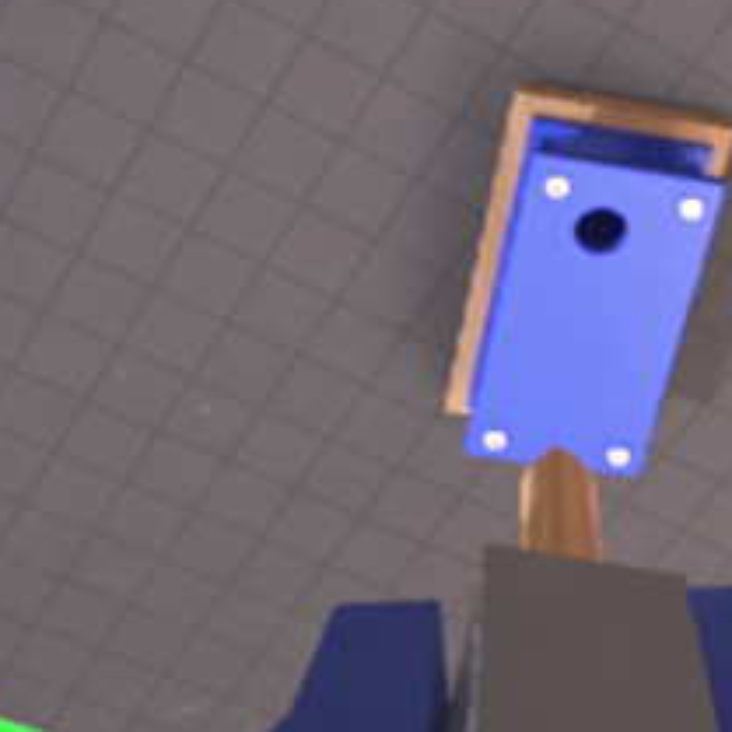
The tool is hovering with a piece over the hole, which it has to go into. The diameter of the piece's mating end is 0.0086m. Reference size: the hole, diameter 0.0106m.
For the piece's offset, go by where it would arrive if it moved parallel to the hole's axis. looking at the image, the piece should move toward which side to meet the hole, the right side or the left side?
the right side

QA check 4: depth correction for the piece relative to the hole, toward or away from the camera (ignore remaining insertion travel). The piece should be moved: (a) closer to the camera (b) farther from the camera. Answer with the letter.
b

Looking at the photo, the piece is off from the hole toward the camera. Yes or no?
Yes

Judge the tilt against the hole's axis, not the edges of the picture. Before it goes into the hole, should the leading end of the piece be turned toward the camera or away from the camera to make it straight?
toward
